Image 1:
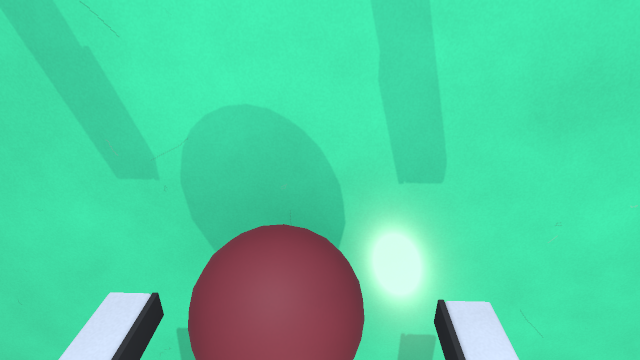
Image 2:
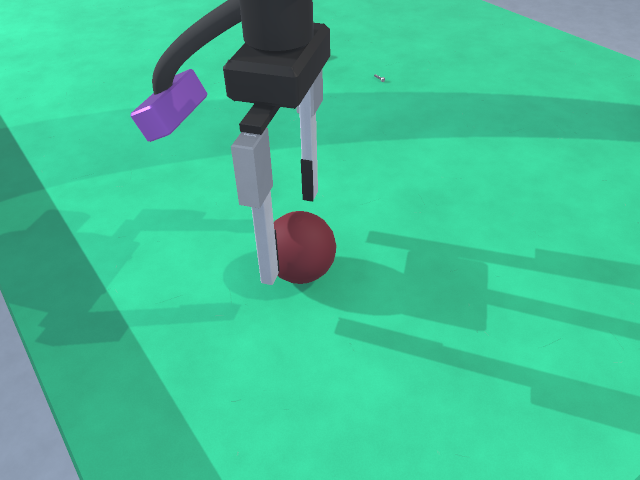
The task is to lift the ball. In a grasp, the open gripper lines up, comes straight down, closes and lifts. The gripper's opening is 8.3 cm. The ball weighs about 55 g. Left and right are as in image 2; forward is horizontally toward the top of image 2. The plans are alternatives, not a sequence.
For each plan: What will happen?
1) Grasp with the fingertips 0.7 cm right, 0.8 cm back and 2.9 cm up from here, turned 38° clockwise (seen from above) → The fingers miss it, and close on air.
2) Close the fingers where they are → It's held firmly, and lifts cleanly.
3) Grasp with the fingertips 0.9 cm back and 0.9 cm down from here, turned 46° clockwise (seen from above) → It's held firmly, and lifts cleanly.
